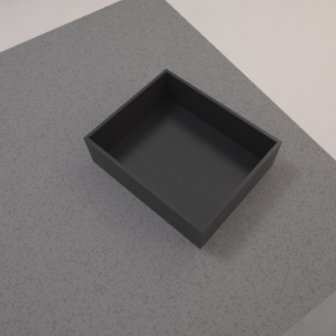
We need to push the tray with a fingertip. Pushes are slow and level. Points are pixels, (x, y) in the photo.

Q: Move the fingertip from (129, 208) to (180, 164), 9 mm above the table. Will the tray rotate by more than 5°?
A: No.
